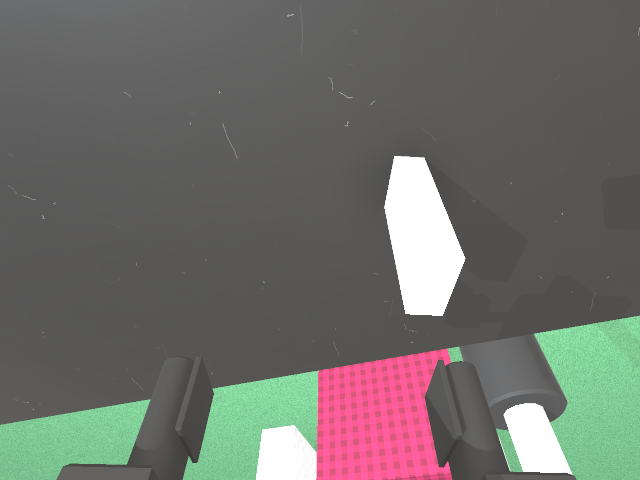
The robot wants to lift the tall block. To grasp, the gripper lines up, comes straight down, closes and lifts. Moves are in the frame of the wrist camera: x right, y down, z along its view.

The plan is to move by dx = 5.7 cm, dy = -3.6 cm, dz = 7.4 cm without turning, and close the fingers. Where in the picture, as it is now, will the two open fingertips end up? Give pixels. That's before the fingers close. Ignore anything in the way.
(359, 255) and (499, 257)

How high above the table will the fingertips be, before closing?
7.6 cm

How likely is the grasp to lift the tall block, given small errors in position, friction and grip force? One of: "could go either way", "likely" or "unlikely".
likely

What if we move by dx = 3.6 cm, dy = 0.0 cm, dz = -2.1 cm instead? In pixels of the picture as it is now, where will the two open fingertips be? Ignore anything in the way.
(317, 401) and (583, 406)

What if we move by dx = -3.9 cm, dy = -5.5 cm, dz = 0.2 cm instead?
(94, 207) and (313, 211)
